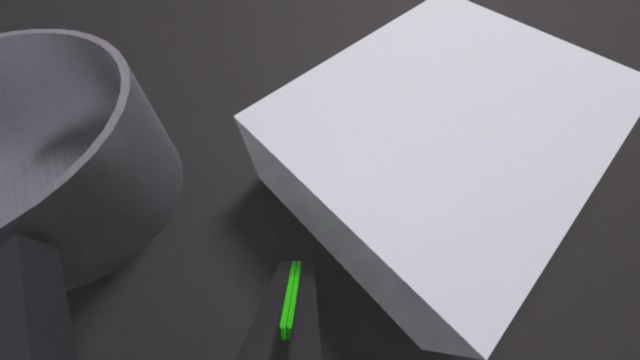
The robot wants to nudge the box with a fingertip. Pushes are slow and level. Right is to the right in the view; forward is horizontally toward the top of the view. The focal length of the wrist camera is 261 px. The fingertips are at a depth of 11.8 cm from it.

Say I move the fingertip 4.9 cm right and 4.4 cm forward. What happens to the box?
It slides along with almost no turn.

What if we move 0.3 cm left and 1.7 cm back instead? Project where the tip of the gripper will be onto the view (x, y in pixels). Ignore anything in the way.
[287, 307]

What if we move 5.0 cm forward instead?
[301, 172]
